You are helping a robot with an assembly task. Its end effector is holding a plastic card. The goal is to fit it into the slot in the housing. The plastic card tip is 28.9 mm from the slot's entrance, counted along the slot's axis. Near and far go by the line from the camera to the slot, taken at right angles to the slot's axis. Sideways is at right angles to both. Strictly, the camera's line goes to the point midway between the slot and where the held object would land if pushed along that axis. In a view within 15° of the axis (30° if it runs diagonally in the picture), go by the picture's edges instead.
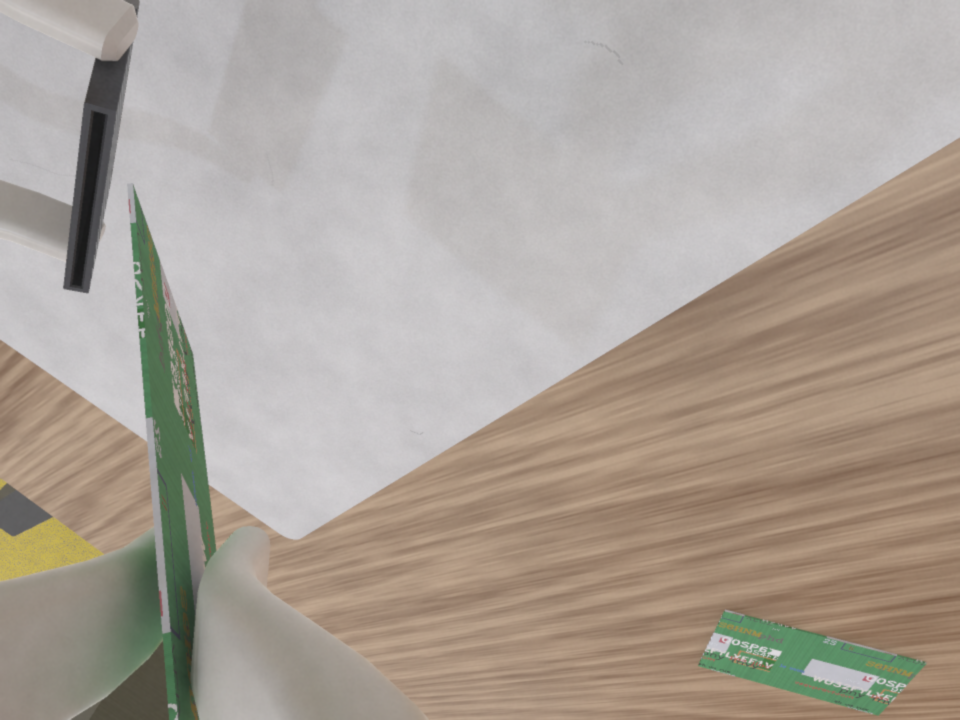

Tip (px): [165, 281]
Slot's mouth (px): [86, 210]
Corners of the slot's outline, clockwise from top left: [93, 113], [105, 116], [81, 287], [71, 285]
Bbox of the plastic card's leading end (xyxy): [129, 188, 192, 350]
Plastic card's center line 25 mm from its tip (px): [176, 391]
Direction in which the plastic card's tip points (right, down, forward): [-0.28, -0.84, 0.47]
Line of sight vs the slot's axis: 47°
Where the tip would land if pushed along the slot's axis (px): [178, 179]
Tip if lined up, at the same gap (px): [64, 313]

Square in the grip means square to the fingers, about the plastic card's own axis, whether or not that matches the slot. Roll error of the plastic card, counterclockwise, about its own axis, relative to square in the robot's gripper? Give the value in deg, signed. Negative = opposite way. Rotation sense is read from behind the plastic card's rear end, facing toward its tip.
+1

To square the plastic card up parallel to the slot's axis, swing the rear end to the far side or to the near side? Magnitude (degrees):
0°

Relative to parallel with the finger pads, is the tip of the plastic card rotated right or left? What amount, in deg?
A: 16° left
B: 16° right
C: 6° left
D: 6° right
A

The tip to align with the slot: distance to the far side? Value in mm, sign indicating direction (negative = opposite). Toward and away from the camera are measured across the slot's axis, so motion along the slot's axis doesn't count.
+15.8

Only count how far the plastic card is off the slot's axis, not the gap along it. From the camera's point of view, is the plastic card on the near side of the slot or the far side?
The near side.

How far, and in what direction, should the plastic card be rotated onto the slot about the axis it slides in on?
20 degrees clockwise
